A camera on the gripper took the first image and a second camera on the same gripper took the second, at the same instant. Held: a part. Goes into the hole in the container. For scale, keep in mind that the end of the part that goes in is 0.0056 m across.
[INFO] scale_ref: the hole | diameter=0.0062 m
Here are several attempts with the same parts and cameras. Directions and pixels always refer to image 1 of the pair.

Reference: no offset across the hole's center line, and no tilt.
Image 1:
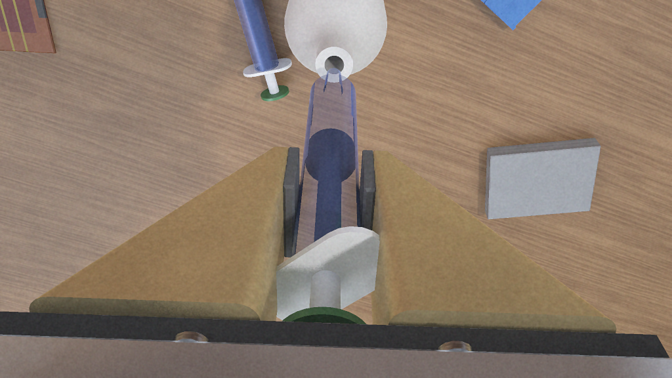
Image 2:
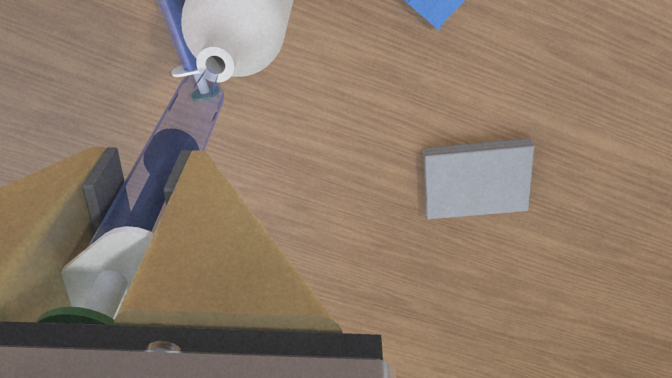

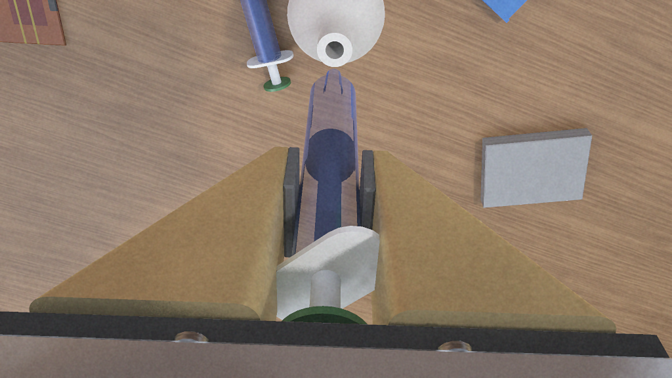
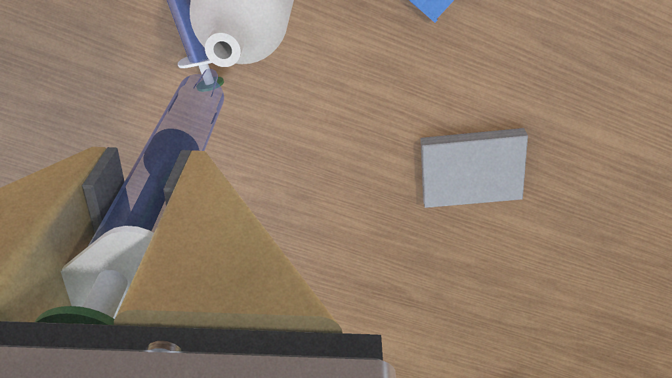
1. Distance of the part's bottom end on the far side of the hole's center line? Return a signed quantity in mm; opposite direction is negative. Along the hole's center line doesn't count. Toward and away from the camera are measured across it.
0.0
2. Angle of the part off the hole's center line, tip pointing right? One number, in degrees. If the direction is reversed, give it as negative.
0
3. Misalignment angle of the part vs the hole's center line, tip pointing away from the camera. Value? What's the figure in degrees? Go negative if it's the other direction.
0
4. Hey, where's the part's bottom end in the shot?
[333, 75]
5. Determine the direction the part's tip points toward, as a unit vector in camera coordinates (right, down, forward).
[0.01, -0.57, 0.82]

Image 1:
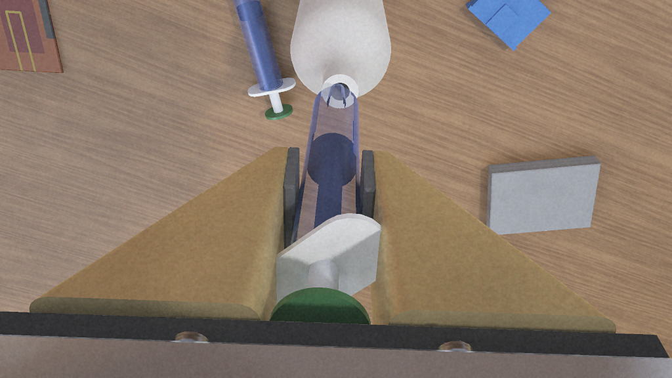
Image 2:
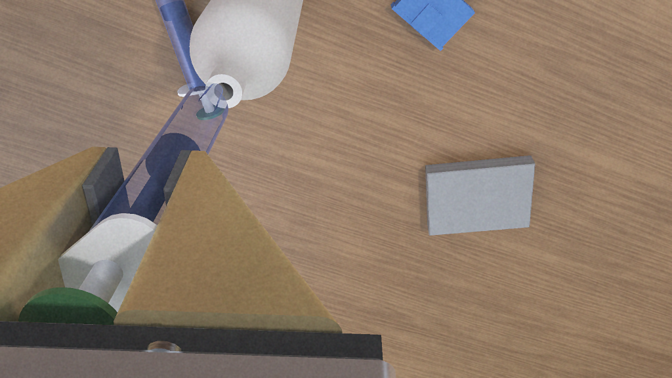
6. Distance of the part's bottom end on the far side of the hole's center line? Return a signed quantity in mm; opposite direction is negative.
-3.6
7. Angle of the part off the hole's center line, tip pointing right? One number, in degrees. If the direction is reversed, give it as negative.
1
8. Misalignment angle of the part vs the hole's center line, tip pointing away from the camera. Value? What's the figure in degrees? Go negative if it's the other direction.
4
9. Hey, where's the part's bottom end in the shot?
[337, 90]
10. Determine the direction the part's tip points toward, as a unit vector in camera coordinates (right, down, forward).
[0.03, -0.50, 0.86]
